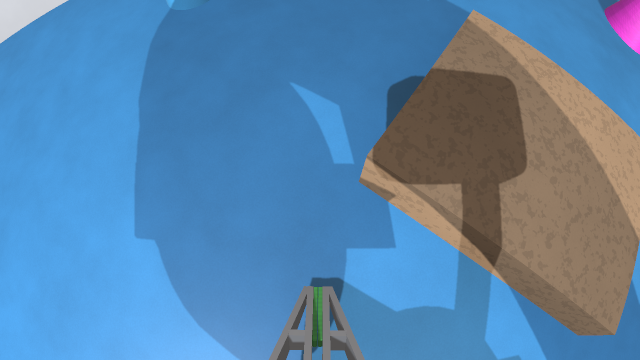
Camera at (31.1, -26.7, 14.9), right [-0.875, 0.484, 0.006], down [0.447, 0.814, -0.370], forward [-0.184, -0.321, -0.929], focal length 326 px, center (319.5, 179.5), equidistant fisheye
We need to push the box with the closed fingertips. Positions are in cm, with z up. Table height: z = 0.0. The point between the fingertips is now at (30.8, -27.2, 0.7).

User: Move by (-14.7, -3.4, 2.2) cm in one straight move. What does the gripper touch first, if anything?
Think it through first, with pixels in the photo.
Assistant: Path of the gripper's tip: (318, 290) to (521, 82)
Height above the table: 0.7 cm to 2.9 cm
After 5.2 cm, a finger hits the box at (418, 204).
Answer: The box
